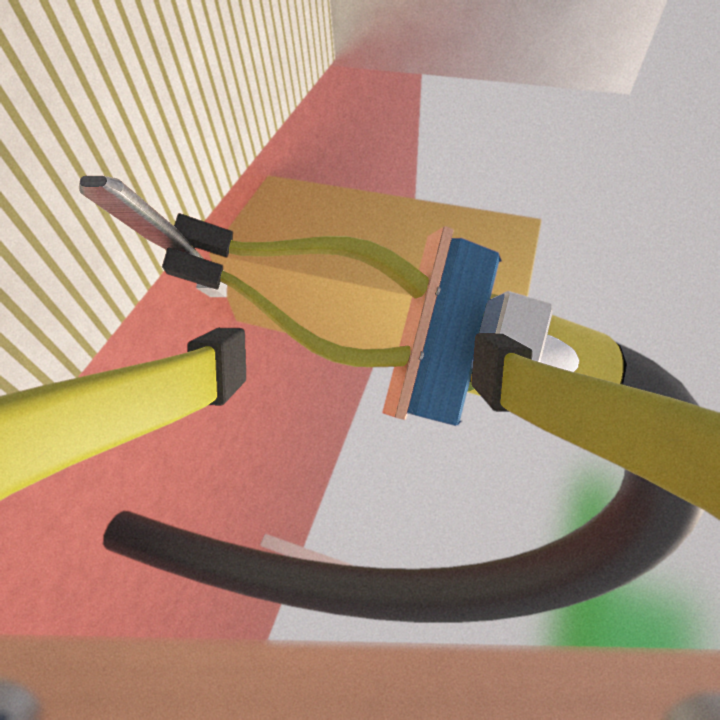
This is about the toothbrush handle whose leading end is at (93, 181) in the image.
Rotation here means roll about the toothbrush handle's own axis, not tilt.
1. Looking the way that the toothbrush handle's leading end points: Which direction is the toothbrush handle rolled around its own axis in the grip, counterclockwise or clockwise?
clockwise
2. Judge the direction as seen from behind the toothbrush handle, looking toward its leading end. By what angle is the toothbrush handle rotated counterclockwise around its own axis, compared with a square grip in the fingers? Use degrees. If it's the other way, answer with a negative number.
-14.0
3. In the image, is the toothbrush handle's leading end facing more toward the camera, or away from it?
toward
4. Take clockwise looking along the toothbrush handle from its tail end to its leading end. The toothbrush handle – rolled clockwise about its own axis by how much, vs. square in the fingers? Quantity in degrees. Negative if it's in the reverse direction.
14.0
